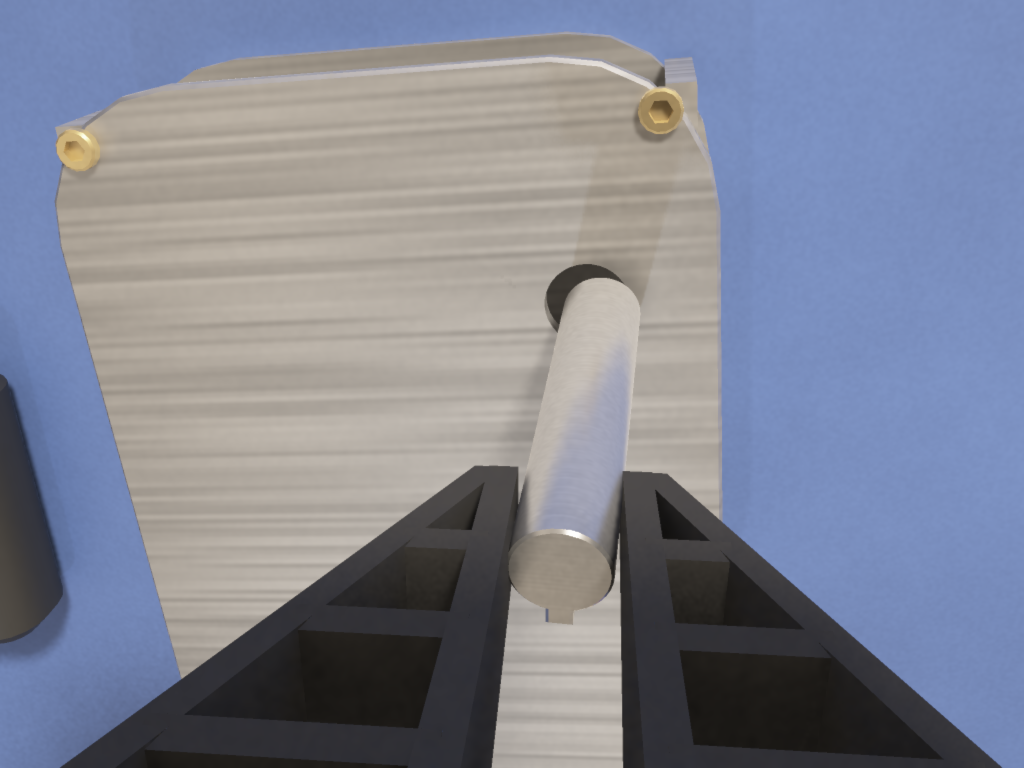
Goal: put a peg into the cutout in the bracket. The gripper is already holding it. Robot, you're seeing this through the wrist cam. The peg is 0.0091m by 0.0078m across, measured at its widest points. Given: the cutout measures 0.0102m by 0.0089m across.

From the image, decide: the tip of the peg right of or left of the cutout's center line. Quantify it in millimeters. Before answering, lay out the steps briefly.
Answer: Tip at (601,311), cutout at (587,304)
Gap along the axis ≈ 1.9 mm
Pushed straight in, it lands at (602,304)
Its miss has a component of 15.5 px right
Scale that way ≈ 9.66 px/mm
Offset = 15.5 / 9.66 = 1.6 mm
So: right, 1.6 mm
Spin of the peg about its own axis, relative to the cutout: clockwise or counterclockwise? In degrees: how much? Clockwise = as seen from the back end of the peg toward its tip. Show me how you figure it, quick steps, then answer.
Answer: Across its tip, its midline runs from (564,308) to (640,313)
Matched to the cutout, that would run from (564,311) to (640,310)
So it's rolled about 5° clockwise
So: clockwise, 5°
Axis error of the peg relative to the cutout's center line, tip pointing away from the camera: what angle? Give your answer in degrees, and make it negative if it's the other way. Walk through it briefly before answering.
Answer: Tip at (601,311)
30 mm back along its center line: (572,493)
If it were straight, that would be at (582,451)
The difference has a component of 45.1 px farther from the camera
At about 11.27 px/mm, that's 45.1 / 11.27 = 4.0 mm
Its back end leans asin(4.0 / 30) = 8° that way, so its tip points closer to the camera
So: -8
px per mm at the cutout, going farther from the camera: 9.0
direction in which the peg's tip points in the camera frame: [0.15, -0.53, 0.83]
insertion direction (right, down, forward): [0.13, -0.42, 0.90]
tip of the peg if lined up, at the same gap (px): (586,311)
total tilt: 8°
